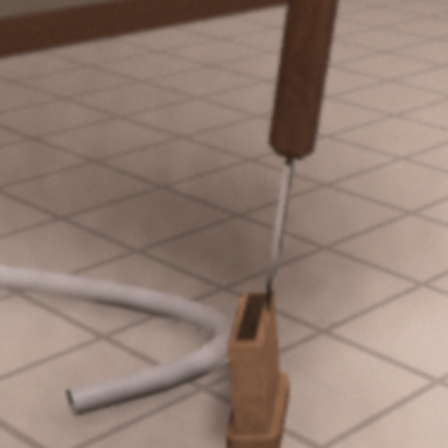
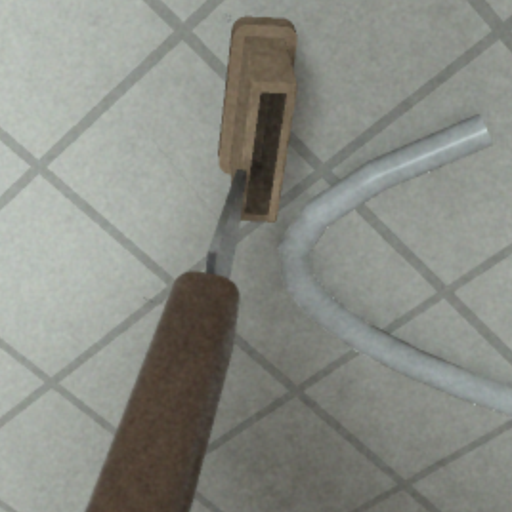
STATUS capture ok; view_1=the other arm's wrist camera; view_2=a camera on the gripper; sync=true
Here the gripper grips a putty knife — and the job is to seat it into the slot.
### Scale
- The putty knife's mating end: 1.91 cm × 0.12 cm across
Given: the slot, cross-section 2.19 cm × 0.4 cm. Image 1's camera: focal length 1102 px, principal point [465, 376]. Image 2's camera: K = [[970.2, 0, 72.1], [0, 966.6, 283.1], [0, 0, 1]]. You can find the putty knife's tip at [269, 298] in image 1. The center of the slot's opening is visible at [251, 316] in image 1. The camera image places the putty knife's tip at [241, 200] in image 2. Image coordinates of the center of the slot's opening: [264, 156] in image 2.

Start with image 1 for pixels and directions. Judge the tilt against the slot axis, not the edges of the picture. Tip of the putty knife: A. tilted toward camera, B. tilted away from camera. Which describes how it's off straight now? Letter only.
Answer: B

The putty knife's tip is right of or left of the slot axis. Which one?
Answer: Right

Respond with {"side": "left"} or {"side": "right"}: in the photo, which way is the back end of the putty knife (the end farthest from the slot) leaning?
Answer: {"side": "right"}

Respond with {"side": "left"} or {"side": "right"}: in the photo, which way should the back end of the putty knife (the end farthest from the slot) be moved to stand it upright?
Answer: {"side": "left"}

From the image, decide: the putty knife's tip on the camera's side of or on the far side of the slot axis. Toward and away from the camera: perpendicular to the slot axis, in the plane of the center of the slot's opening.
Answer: Far side

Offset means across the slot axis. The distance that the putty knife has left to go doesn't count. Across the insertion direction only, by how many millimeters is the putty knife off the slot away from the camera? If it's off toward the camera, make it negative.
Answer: +7.8 mm
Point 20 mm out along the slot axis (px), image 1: [244, 227]
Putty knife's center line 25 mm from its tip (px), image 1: [285, 191]
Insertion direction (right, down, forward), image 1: [-0.02, 0.87, 0.49]
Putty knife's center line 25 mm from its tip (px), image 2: [216, 277]
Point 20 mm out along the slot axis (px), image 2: [274, 216]
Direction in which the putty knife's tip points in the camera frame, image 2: [0.28, -0.52, 0.81]
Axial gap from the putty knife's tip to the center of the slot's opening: 0.3 mm
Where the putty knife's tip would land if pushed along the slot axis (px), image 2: [241, 199]
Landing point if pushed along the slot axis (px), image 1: [269, 299]

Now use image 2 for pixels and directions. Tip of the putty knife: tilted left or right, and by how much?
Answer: Right by 11°

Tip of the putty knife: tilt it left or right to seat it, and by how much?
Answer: Left by 11°
